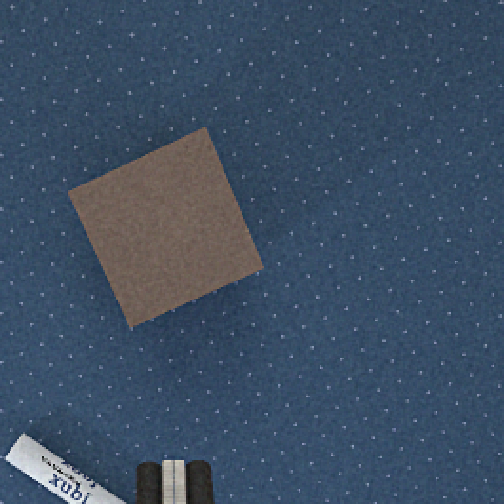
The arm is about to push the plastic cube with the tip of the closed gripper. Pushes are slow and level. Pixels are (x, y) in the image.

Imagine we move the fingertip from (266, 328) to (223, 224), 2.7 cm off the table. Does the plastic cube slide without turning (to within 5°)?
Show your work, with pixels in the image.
In the image, it goes mostly up.
The center of mass is at (166, 232).
The push's line passes right of the center of mass.
Pushing up, right of the center of mass, turns it counterclockwise.
Answer: No.
